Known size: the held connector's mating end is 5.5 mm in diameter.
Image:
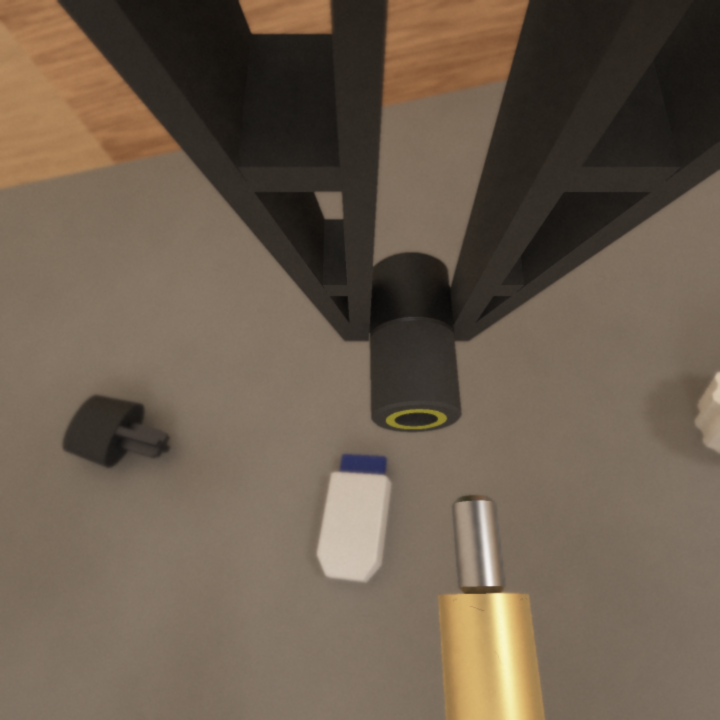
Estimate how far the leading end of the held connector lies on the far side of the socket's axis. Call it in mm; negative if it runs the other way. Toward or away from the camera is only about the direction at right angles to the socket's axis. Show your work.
Leading end at (473,497), socket at (416,419)
Gap along the axis ≈ 11.1 mm
Pushed straight in, it lands at (465,413)
Its miss has a component of 3.2 px closer to the camera
Scale that way ≈ 2.4 px/mm
Offset = 3.2 / 2.4 = 1.3 mm
Final answer: -1.3
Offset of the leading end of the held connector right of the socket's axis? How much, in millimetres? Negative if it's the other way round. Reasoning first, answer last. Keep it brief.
Leading end at (473,497), socket at (416,419)
Gap along the axis ≈ 11.1 mm
Pushed straight in, it lands at (465,413)
Its miss has a component of 49.2 px right
Scale that way ≈ 7.47 px/mm
Offset = 49.2 / 7.47 = 6.6 mm
Final answer: 6.6
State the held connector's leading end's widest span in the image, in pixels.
31
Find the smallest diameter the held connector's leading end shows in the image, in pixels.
6
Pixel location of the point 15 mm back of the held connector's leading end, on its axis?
(486,633)
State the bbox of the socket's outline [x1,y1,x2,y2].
[394, 412, 438, 426]
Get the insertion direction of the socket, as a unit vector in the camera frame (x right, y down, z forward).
[-0.01, -0.90, 0.43]
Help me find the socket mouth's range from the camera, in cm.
7.3 cm
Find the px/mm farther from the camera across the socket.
2.4
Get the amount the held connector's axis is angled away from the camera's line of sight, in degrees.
80
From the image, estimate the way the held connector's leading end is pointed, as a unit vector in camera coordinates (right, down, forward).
[-0.01, -0.90, 0.43]
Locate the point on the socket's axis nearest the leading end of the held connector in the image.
(420,501)
